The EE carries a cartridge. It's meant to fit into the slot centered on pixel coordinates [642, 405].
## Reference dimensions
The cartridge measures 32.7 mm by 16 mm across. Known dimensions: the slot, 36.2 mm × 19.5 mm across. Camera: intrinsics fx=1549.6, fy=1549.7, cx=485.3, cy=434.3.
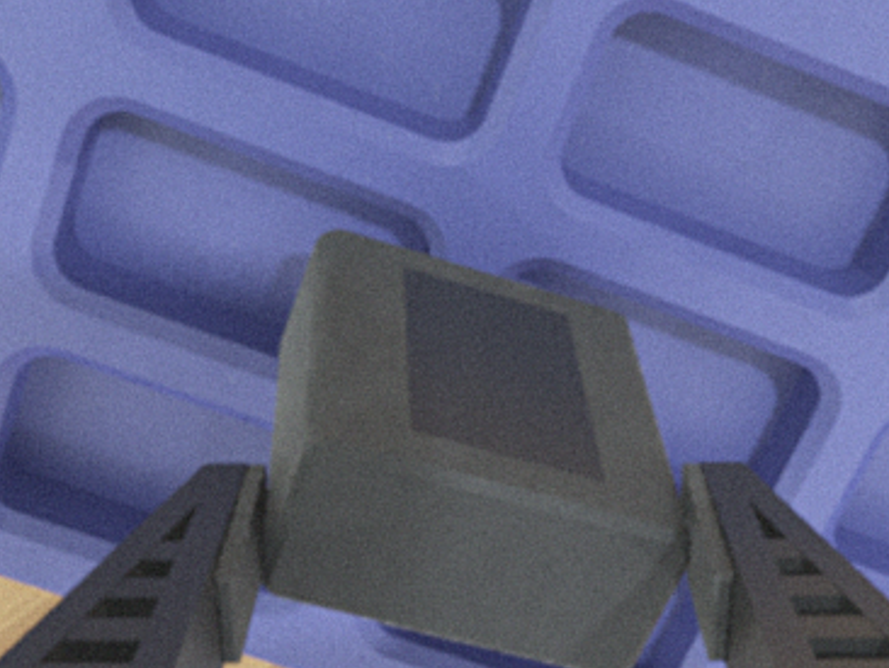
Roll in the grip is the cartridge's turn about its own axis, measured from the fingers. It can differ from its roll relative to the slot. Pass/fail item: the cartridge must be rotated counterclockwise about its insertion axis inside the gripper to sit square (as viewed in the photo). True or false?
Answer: True

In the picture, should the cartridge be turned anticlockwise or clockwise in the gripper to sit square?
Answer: anticlockwise

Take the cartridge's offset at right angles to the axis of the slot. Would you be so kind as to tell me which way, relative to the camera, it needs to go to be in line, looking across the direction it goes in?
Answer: Away from the camera

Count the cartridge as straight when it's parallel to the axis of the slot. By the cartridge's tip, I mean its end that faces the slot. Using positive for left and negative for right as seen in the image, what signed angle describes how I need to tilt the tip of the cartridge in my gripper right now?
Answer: -2.4°

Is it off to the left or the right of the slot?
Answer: left

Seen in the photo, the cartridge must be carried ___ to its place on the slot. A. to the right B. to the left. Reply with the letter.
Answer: A

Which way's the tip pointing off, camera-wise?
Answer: Toward the camera.

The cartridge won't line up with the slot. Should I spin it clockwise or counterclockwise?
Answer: Spin it 1.5° clockwise.

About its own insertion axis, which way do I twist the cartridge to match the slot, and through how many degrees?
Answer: Clockwise, through 1.5 degrees.

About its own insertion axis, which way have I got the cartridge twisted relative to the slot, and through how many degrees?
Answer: Counterclockwise, through 1.5 degrees.
